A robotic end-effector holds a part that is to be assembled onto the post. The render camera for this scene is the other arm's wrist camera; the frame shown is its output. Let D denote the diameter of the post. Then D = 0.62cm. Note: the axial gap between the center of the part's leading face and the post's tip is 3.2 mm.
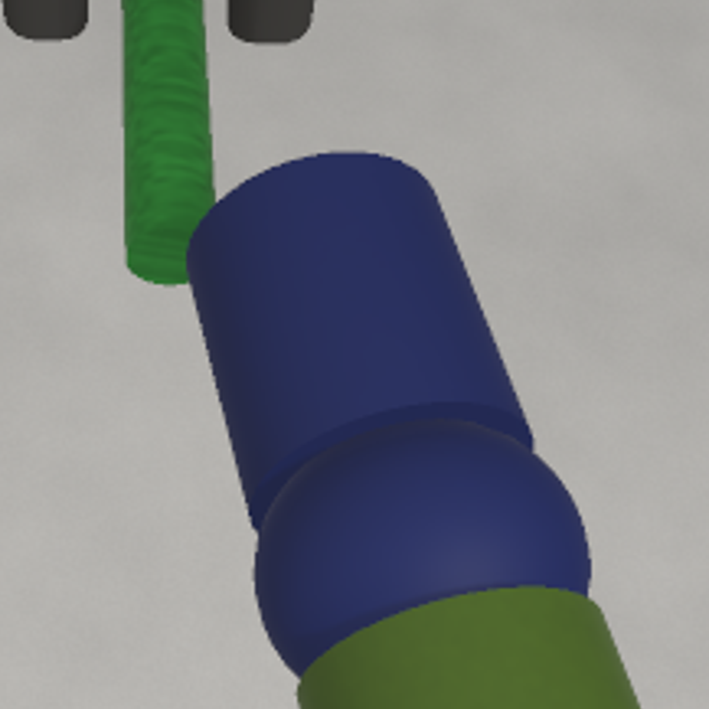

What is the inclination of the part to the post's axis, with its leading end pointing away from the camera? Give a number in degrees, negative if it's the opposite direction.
0.8

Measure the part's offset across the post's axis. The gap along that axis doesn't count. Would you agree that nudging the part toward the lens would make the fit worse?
Yes

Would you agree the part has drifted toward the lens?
Yes

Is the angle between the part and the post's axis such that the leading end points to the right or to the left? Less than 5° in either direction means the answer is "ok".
left

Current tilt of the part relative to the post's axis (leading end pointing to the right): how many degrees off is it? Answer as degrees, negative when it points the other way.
-9.4
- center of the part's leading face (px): [311, 237]
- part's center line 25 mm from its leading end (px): [432, 609]
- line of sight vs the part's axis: 53.0°
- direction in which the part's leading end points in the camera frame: [-0.18, -0.78, 0.60]
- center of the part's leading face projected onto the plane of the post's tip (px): [307, 198]
